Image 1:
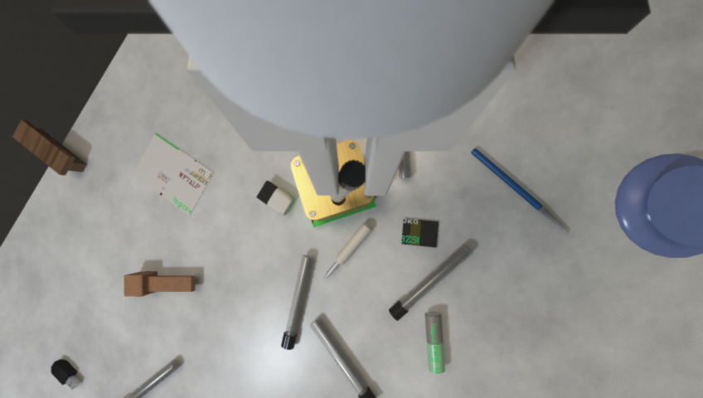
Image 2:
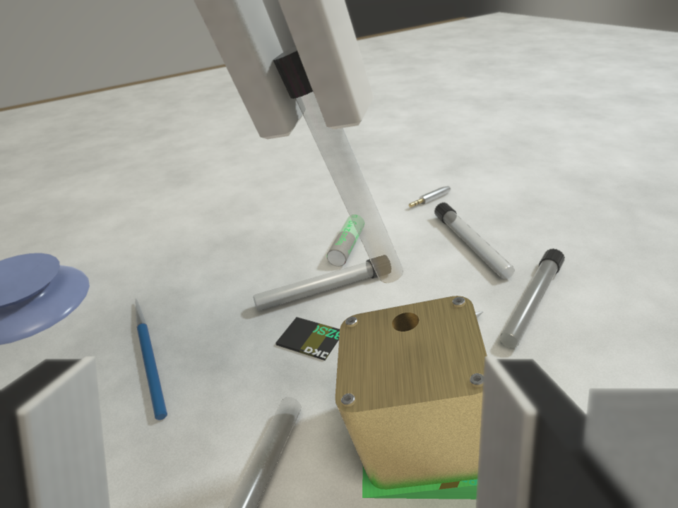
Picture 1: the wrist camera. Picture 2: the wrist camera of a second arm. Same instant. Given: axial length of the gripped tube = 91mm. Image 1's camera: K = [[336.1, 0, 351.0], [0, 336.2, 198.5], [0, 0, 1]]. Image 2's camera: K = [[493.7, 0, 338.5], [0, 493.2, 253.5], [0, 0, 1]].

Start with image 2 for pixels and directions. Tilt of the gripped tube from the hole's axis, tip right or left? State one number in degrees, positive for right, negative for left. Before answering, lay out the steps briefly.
Tip at (391, 275)
50 mm back along its center line: (342, 165)
If it were straight, that would be at (359, 162)
The difference has a component of 17.1 px left
At about 2.89 px/mm, that's 17.1 / 2.89 = 5.9 mm
Its rear end leans asin(5.9 / 50) = 7° that way, so its tip points right
Answer: 7
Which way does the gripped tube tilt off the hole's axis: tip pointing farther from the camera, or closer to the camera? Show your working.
Tip at (391, 275)
50 mm back along its center line: (342, 165)
If it were straight, that would be at (359, 162)
The difference has a component of 2.5 px farther from the camera
At about 1.11 px/mm, that's 2.5 / 1.11 = 2.3 mm
Its rear end leans asin(2.3 / 50) = 3° that way, so its tip points closer to the camera
Answer: closer
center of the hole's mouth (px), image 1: (338, 198)
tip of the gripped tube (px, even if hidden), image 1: (337, 195)
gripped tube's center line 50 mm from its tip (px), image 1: (344, 185)
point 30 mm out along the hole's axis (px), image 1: (336, 194)
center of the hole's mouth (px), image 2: (405, 321)
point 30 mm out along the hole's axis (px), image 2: (389, 265)
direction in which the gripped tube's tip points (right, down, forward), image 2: [0.39, 0.79, 0.47]
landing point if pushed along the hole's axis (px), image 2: (405, 321)
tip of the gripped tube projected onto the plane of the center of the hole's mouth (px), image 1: (338, 198)
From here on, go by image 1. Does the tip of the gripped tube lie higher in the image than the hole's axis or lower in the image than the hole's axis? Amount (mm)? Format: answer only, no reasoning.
0.0 mm
